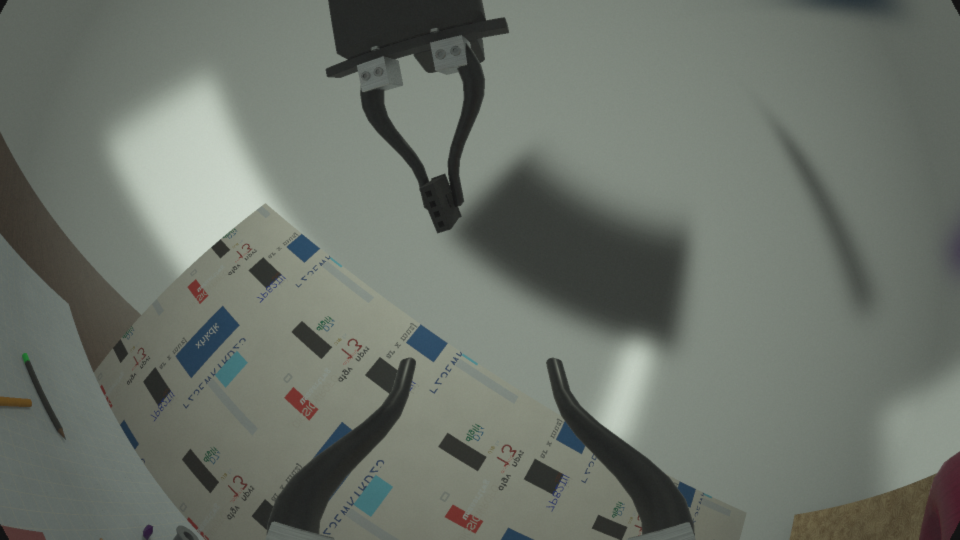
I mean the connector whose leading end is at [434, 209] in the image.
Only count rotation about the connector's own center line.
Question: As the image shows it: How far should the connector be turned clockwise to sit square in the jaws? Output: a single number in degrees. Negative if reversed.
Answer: +10

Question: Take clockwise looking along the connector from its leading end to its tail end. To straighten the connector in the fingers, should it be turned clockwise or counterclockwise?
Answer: Clockwise
